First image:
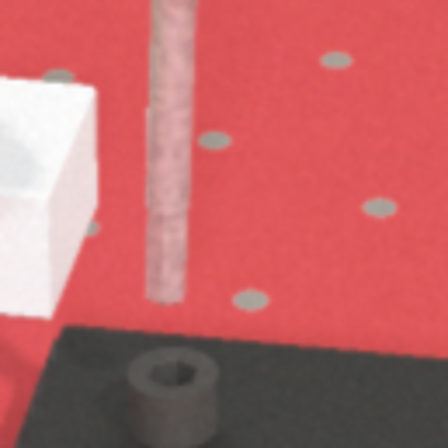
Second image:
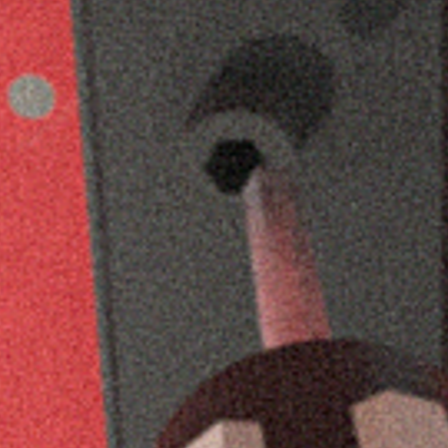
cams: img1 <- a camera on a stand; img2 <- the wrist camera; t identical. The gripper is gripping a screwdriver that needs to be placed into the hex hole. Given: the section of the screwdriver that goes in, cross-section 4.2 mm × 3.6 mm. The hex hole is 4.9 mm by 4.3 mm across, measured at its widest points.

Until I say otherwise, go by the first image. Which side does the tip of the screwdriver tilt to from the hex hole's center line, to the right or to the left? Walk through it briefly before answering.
Tip at (165, 296)
20 mm back along its center line: (170, 110)
If it were straight, that would be at (163, 120)
The difference has a component of 7.7 px to the right
At about 10.6 px/mm, that's 7.7 / 10.6 = 0.7 mm
Its tail end leans asin(0.7 / 20) = 2° that way, so its tip points to the left
So: left

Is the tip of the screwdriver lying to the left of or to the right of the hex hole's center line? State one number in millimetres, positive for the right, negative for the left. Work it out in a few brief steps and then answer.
Tip at (165, 296), hex hole at (172, 372)
Gap along the axis ≈ 6.9 mm
Pushed straight in, it lands at (166, 355)
Its miss has a component of 6.7 px to the left
Scale that way ≈ 10.25 px/mm
Offset = 6.7 / 10.25 = 0.7 mm
So: -0.7

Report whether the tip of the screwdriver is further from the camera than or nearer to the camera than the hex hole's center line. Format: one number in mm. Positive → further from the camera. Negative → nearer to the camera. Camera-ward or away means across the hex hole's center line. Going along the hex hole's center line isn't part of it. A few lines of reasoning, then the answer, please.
The first image: tip at (165, 296), hex hole at (172, 372)
The second image: tip at (271, 189), hex hole at (237, 166)
Let g be the gap along the axis, d the offset away from the first image's camera, and s the offset to the right in the first image
s ≈ -0.7 mm
In the first image it looks 7.4 mm out along the axis: 0.82 g + 0.57 d = 7.4
In the second image it looks 2.6 mm across the axis (right is positive): 0.94 d + 0.34 s = 2.6
Solving: g = 6.9 mm, d = 3.0 mm
So: 3.0

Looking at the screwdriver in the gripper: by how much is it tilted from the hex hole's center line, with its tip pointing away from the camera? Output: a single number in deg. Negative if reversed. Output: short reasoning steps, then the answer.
If it were straight, the screwdriver would be seen about 56° from end-on
It's seen about 62° from end-on
Its tail end leans 62 - 56 = 6° further from the camera, so its tip points nearer to the camera
So: -6
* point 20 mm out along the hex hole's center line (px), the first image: (170, 198)
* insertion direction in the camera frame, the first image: [-0.02, 0.86, 0.51]
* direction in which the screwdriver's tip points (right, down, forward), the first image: [-0.05, 0.91, 0.42]
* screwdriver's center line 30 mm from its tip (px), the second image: (307, 404)
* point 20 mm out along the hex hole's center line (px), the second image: (221, 287)
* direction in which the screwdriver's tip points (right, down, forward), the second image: [-0.11, -0.45, 0.88]
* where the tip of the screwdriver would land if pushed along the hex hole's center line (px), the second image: (274, 151)
